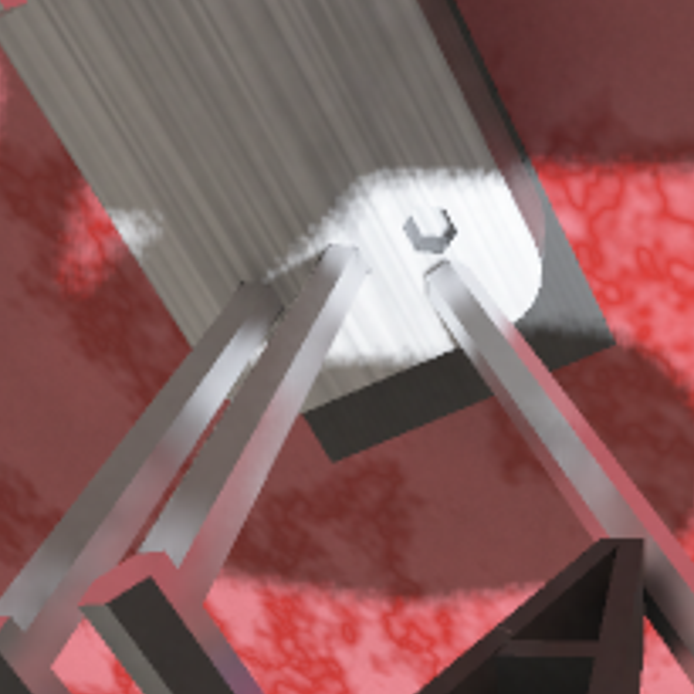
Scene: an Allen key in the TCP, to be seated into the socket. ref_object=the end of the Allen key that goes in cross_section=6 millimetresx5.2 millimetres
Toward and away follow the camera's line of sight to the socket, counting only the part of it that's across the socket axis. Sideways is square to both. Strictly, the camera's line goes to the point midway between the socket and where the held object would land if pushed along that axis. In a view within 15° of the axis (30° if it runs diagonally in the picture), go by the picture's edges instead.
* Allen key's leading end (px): (448, 281)
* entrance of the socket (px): (430, 229)
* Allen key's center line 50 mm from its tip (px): (632, 537)
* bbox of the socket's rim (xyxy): [403, 205, 456, 253]
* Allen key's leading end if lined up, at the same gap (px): (428, 232)
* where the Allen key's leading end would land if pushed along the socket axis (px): (449, 278)

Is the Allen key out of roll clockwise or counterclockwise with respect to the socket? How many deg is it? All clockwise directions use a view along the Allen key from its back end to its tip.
clockwise, 22°

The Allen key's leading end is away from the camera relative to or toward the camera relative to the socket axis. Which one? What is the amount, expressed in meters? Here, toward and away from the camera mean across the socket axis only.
away, 0.0048 m

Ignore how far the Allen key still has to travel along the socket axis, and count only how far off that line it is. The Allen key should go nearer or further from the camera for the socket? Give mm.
Nearer, 4.8 mm.

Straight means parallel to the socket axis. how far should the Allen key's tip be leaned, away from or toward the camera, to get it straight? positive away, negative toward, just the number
+2°

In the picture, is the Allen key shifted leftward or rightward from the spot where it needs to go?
It's shifted rightward.

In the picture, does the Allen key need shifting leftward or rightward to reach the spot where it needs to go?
It needs shifting leftward.

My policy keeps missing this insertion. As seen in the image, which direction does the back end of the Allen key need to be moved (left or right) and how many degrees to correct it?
Left, 26 degrees
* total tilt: 26°
